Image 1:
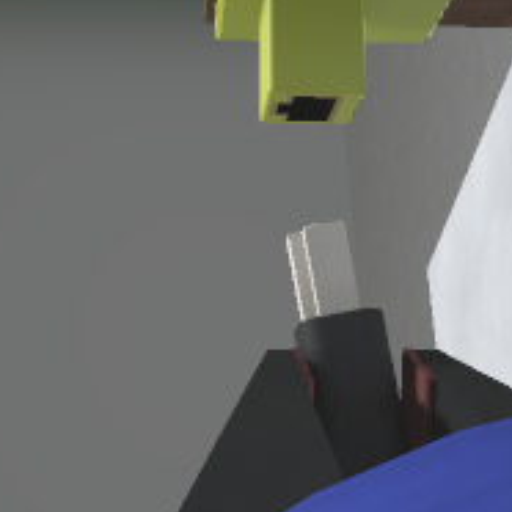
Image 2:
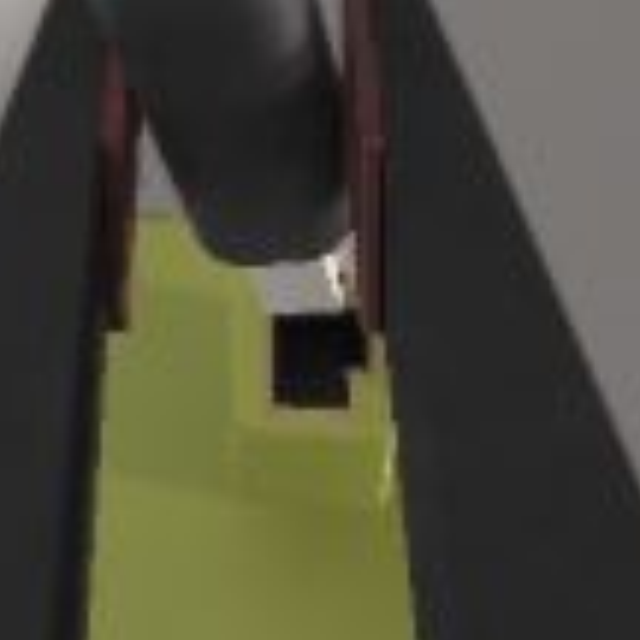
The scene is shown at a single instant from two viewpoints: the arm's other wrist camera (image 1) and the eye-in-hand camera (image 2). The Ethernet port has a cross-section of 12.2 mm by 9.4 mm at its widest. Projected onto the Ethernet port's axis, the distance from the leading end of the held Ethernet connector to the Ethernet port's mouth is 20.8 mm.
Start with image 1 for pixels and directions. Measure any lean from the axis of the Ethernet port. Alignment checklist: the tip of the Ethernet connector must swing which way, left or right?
right
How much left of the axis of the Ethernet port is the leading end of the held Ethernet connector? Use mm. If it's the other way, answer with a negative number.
-1
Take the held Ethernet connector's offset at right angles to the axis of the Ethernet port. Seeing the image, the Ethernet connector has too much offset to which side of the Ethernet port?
The right
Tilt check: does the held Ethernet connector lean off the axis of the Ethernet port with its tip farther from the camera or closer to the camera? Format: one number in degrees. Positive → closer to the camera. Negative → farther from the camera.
1.3
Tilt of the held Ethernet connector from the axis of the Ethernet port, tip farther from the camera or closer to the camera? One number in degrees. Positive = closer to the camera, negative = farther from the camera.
1.3
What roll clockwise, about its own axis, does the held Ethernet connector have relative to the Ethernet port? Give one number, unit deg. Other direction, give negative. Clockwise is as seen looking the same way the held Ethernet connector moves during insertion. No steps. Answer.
-1.9
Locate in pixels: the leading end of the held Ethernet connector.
(319, 230)
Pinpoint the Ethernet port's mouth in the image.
(311, 109)
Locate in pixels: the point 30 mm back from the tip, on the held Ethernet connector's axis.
(353, 408)
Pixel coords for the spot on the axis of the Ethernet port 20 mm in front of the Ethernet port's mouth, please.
(312, 225)
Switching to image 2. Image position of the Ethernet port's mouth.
(310, 337)
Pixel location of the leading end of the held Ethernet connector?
(300, 242)
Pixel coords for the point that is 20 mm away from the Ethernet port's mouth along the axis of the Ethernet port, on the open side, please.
(313, 246)
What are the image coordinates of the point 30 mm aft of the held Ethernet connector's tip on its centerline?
(240, 74)
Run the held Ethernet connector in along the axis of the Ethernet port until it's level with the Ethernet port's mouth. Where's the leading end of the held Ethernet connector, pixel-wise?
(297, 337)
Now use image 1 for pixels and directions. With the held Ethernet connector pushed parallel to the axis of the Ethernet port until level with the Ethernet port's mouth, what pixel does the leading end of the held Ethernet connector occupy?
(318, 109)
